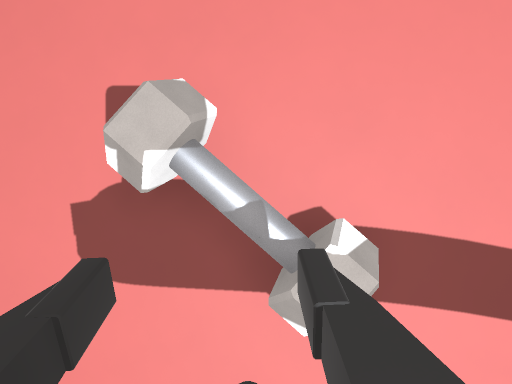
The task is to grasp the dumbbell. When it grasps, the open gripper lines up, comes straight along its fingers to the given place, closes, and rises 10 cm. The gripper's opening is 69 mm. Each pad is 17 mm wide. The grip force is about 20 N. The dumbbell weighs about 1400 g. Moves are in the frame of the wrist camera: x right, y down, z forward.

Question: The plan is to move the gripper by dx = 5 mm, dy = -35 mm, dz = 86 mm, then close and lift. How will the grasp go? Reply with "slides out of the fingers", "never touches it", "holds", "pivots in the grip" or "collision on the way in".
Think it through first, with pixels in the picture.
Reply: Open fingertips: [181, 188] and [288, 183]
Their height above the table: 27 mm
Way in: a finger hits the dumbbell at [178, 174].
Answer: collision on the way in
